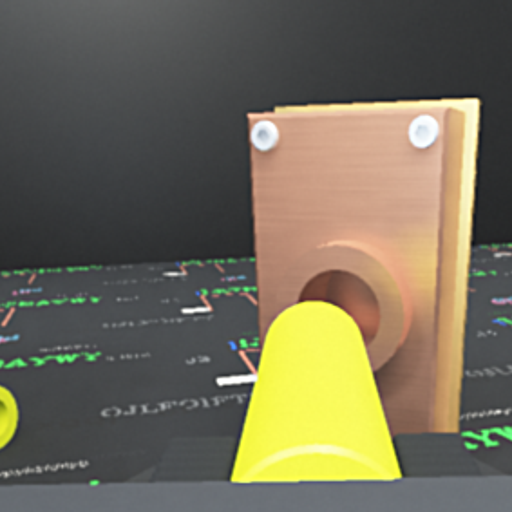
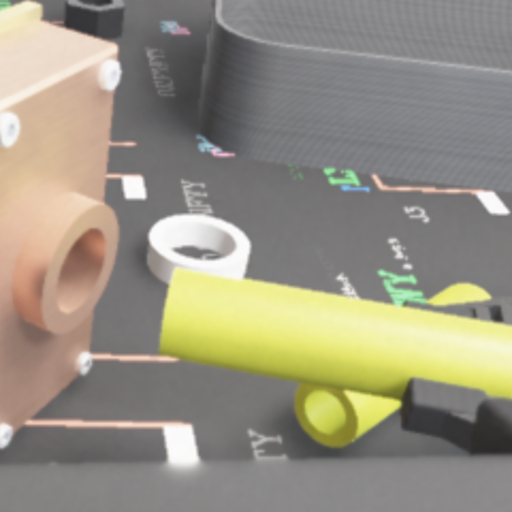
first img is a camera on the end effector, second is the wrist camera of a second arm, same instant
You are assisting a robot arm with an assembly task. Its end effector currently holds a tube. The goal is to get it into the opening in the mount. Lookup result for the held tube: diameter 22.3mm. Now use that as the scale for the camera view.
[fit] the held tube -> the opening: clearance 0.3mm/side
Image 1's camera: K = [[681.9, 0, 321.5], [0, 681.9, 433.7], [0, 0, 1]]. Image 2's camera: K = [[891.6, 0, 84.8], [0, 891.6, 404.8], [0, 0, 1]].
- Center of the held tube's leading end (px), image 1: [313, 351]
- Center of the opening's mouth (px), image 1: [337, 314]
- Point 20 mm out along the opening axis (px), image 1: [310, 332]
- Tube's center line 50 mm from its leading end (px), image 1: [315, 432]
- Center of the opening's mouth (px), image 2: [81, 270]
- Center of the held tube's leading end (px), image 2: [167, 312]
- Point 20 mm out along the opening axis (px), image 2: [148, 299]
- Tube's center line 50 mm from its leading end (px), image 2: [370, 349]
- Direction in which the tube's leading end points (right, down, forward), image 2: [-0.97, -0.19, 0.12]
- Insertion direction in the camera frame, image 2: [-0.83, -0.41, 0.38]
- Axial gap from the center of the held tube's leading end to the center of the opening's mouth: 24.5 mm
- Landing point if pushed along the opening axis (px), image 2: [86, 277]
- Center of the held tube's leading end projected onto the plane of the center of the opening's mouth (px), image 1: [346, 327]
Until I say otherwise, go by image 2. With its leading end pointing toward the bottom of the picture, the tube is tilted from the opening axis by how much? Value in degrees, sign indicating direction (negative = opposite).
13
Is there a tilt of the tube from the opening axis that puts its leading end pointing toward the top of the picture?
No
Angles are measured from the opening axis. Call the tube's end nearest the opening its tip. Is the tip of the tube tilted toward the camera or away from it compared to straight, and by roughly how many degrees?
Toward the camera, 17°
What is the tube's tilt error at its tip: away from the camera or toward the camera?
The tip is off by 17° toward the camera.
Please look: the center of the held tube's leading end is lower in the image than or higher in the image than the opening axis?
Lower
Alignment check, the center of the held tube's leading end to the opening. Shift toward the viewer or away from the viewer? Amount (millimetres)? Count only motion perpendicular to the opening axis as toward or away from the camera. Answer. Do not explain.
Toward, 3.9 mm
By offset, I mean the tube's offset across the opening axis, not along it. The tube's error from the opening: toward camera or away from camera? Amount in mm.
Away from camera, 3.9 mm.
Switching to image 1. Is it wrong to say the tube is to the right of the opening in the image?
No
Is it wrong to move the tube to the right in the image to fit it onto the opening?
Yes
